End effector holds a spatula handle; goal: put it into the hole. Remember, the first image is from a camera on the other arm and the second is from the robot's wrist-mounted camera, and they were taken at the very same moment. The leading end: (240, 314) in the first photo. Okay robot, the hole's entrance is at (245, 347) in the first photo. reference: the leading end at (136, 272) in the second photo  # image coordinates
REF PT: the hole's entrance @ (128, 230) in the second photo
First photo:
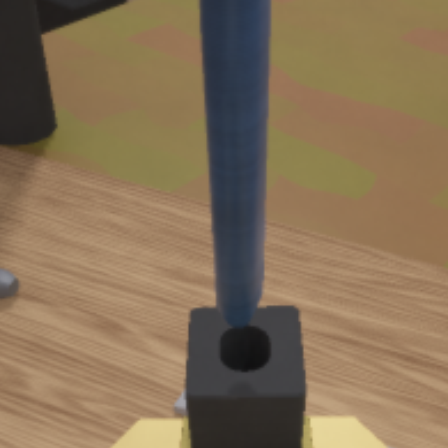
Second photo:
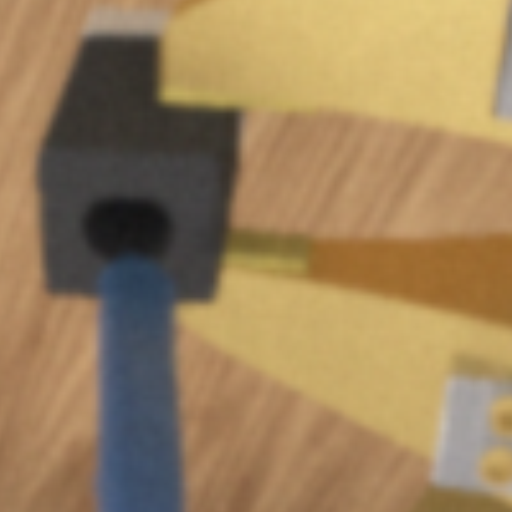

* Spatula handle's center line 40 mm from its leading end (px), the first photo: (236, 54)
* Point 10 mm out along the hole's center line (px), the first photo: (244, 300)
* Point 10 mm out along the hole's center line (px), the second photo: (117, 270)
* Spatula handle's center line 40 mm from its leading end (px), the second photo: (140, 468)
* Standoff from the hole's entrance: 8.9 mm
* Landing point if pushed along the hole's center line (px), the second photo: (145, 236)
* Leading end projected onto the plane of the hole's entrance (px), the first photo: (241, 356)
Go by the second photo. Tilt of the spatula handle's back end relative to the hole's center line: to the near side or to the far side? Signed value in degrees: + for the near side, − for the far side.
2.3
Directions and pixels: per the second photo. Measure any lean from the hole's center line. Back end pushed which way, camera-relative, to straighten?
Away from the camera.
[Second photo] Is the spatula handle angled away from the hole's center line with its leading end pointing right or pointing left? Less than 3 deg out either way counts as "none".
Left
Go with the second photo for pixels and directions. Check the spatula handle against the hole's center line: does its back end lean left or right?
Right
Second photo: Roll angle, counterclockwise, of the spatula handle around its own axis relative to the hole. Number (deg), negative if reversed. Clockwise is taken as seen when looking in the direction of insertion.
-18.8
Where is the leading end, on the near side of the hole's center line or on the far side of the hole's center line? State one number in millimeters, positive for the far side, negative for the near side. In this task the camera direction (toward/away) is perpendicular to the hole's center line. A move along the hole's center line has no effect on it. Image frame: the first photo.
-2.1
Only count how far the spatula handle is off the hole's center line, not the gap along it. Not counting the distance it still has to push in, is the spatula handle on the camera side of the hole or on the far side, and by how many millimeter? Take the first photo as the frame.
On the camera side, 2.1 mm.
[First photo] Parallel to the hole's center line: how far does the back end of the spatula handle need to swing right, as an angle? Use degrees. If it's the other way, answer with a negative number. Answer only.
-0.3
